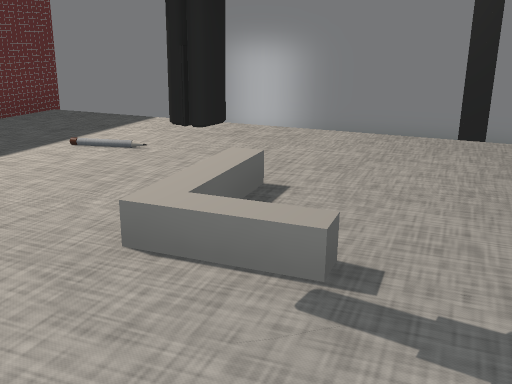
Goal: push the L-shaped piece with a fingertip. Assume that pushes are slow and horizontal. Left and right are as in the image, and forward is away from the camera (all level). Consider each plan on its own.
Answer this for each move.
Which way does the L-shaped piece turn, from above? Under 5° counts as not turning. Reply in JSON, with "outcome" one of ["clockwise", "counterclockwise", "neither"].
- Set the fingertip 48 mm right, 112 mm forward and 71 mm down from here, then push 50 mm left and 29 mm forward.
{"outcome": "counterclockwise"}
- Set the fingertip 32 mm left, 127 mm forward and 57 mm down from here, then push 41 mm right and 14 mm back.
{"outcome": "clockwise"}
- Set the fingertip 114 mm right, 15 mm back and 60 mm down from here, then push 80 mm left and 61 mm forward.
{"outcome": "neither"}
